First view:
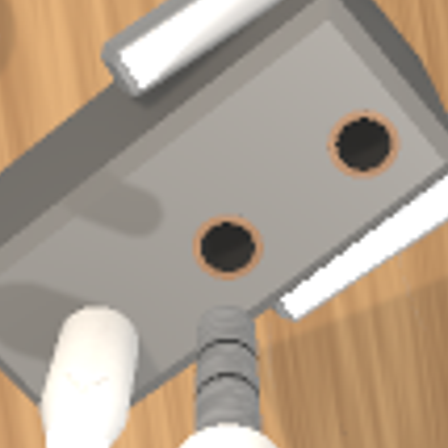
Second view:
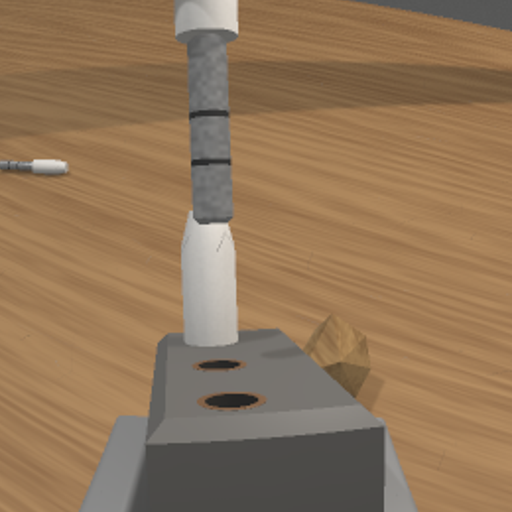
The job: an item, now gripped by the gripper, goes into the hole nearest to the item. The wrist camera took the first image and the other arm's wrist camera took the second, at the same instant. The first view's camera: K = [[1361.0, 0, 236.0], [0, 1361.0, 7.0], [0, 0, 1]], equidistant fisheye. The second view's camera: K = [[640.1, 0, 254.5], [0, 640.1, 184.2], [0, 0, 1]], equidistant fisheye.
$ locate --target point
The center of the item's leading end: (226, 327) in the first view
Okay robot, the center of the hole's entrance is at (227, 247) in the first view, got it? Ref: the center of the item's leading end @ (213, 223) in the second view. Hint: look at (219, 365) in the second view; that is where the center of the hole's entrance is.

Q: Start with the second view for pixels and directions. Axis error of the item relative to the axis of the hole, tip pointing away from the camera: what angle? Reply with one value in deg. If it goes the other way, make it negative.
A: 1
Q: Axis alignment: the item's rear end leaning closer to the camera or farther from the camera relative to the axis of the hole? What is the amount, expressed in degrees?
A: 1° closer
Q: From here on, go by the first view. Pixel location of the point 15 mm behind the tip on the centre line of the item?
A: (227, 393)
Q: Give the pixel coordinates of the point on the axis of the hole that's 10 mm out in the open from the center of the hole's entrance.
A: (226, 280)
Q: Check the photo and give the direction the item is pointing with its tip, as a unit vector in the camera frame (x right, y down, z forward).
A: [-0.01, -0.22, 0.98]
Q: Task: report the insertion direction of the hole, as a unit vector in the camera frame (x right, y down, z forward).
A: [0.01, -0.22, 0.98]
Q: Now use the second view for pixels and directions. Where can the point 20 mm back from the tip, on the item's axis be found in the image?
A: (208, 97)
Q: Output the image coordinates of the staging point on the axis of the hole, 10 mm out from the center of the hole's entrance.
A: (217, 303)
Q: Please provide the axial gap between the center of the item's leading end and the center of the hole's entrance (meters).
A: 0.0226
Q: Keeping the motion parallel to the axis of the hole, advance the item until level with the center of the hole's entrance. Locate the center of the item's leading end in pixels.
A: (218, 365)
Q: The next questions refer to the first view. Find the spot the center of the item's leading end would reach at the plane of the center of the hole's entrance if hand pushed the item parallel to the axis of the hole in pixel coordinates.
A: (229, 247)
